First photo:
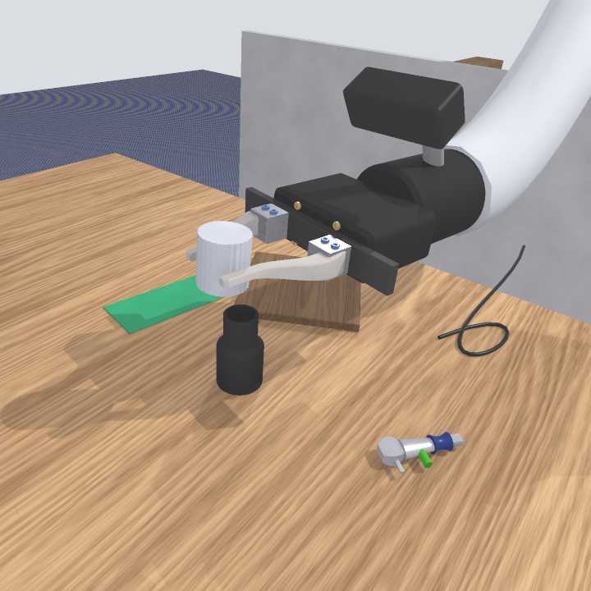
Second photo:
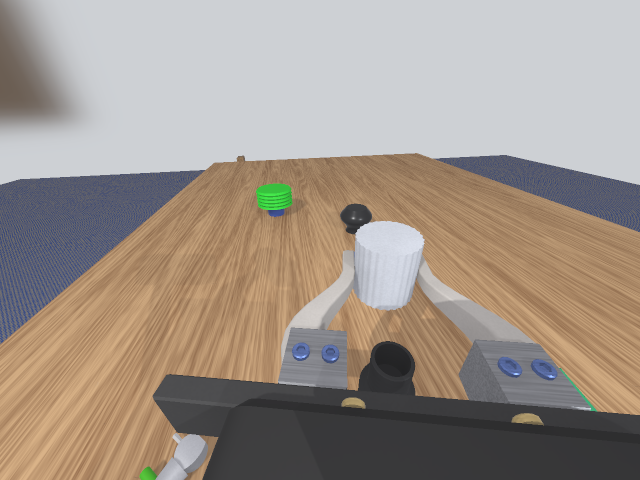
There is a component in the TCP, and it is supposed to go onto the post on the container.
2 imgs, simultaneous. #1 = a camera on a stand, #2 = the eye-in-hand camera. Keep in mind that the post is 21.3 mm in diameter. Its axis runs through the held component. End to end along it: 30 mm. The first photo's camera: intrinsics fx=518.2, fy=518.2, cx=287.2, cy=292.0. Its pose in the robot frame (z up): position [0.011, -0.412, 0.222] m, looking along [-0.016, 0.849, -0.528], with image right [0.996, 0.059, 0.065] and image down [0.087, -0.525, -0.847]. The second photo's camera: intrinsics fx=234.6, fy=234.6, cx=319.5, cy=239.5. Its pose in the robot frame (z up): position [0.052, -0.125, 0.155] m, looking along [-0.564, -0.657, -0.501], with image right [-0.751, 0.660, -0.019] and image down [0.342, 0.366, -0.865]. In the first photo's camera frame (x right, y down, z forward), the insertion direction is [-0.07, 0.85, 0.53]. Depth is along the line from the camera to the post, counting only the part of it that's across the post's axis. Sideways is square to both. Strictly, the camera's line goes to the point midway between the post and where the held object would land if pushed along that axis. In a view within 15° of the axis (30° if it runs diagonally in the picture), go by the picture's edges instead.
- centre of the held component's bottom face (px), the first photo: [222, 283]
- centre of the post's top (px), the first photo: [240, 313]
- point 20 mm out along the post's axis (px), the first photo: [241, 285]
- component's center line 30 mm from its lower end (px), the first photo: [225, 232]
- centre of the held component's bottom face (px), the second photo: [381, 287]
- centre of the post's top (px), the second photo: [392, 359]
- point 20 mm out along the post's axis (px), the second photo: [398, 332]
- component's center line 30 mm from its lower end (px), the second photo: [388, 236]
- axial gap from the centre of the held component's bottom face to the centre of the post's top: 30.5 mm
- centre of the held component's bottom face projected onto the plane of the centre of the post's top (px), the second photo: [375, 329]
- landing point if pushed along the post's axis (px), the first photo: [222, 328]
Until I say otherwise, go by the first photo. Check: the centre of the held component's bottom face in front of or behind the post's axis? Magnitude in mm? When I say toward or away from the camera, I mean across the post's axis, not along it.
in front, 15.2 mm
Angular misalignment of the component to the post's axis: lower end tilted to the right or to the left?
left
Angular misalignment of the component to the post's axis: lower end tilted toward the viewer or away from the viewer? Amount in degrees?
toward, 1 degree
